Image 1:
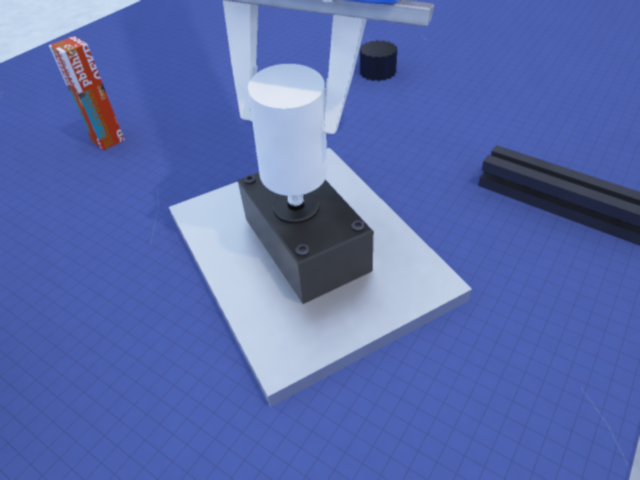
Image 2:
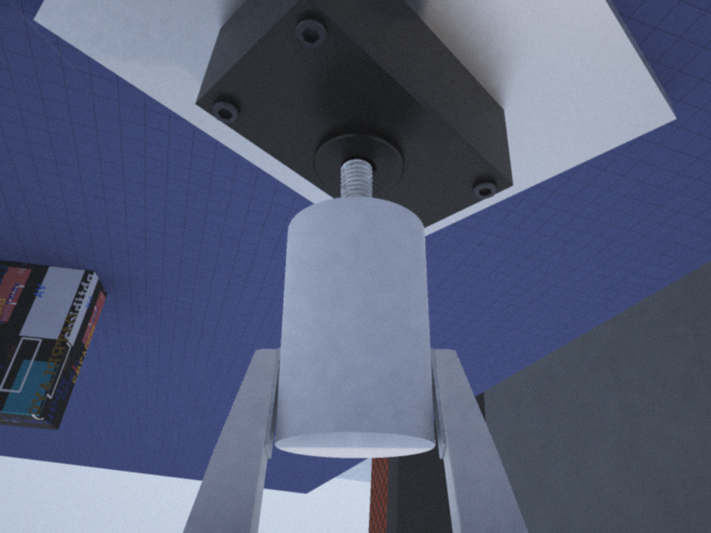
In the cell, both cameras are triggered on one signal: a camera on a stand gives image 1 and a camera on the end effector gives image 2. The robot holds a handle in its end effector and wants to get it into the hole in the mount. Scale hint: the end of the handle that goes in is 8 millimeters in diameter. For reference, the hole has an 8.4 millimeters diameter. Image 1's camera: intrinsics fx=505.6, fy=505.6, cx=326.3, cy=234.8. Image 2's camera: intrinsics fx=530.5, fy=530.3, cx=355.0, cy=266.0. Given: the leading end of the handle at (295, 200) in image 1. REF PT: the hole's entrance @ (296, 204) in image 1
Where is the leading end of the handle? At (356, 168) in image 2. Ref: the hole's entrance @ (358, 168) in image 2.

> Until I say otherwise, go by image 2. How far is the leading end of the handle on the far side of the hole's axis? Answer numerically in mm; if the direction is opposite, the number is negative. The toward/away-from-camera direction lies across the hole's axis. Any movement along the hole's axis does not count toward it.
-1.6
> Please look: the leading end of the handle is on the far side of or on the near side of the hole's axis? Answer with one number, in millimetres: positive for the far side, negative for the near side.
-1.6
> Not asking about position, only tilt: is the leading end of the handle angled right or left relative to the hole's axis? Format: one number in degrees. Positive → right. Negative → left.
-4
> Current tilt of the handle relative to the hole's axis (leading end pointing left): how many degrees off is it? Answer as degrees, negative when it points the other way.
4
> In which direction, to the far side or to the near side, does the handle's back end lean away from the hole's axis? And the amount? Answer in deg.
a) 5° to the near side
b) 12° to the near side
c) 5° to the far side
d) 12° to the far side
c
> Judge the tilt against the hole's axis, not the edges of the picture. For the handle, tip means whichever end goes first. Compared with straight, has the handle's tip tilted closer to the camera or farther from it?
Closer to the camera.
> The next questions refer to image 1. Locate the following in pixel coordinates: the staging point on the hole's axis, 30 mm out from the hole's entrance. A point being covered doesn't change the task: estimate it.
(290, 156)
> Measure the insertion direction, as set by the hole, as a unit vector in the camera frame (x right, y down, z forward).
[0.05, 0.71, 0.71]
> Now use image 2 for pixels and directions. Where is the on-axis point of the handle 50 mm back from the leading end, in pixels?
(355, 359)
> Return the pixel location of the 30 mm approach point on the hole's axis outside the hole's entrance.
(350, 267)
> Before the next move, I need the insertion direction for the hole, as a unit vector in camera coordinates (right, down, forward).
[0.07, -0.84, 0.53]
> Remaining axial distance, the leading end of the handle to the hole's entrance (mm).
1.4 mm
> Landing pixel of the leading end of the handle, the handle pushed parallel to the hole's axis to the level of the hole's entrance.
(356, 164)
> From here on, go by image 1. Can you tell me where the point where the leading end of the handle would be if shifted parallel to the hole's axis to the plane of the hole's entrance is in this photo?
(296, 202)
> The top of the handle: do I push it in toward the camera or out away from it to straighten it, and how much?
Out away from the camera, 6 degrees
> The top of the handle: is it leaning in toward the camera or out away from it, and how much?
In toward the camera, 6 degrees
